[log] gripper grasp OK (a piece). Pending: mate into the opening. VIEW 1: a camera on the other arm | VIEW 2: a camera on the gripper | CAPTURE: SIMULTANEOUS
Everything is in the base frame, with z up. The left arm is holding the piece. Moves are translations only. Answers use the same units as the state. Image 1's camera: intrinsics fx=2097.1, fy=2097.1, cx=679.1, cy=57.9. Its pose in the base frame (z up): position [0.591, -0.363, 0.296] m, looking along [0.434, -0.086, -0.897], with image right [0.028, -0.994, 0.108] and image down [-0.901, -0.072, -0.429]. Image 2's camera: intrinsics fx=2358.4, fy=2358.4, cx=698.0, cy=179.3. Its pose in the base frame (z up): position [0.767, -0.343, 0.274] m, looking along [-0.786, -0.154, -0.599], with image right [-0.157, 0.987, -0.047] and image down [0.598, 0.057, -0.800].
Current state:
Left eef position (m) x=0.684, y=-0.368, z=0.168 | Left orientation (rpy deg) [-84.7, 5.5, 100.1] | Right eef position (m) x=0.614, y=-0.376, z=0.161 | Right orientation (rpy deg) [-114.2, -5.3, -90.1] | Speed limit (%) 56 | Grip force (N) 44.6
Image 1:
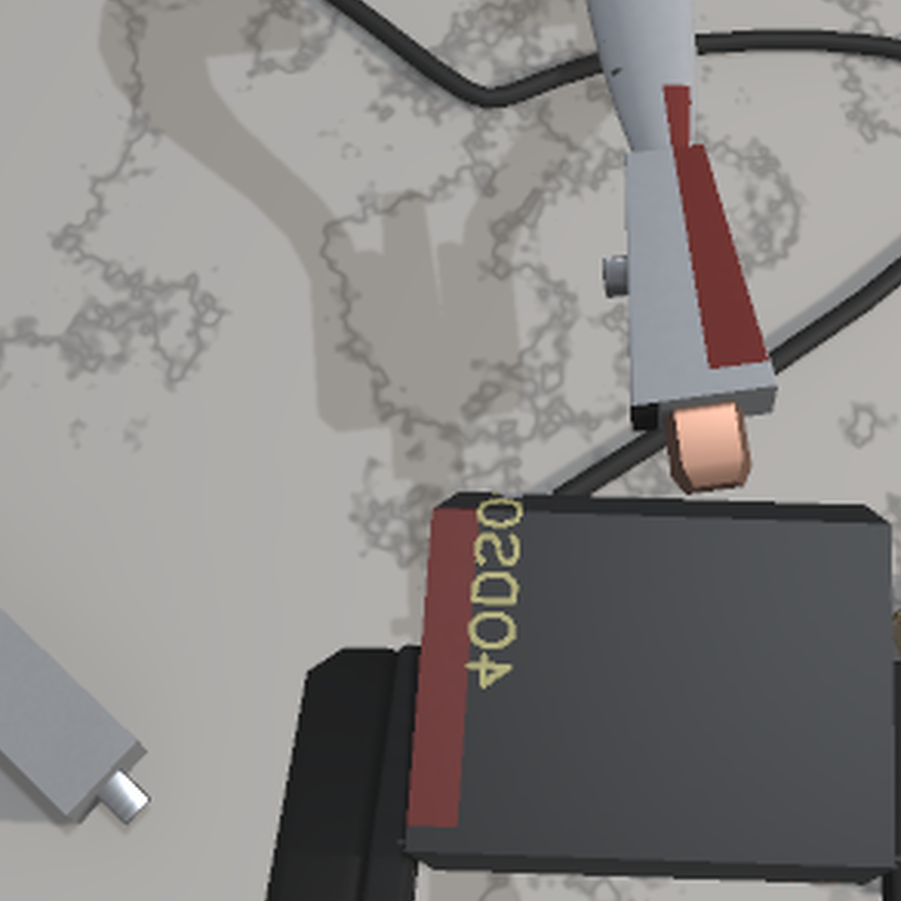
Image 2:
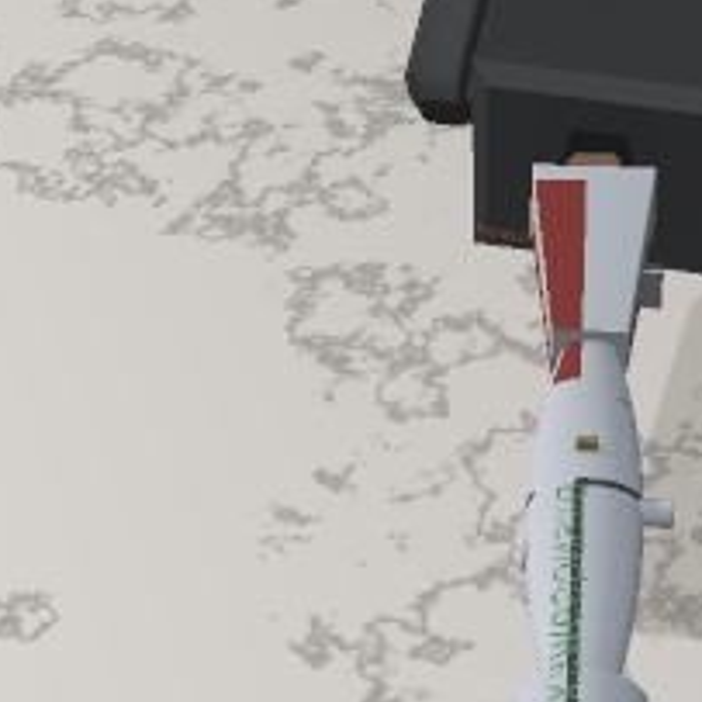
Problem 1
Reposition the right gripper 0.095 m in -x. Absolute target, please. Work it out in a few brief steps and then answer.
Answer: Now at x=0.614, y=-0.376, z=0.161
Move by x=-0.095, y=0.000, z=0.000
x: 0.614 - 0.095 = 0.519
y: -0.376 + 0.000 = -0.376
z: 0.161 + 0.000 = 0.161
=> x=0.519, y=-0.376, z=0.161
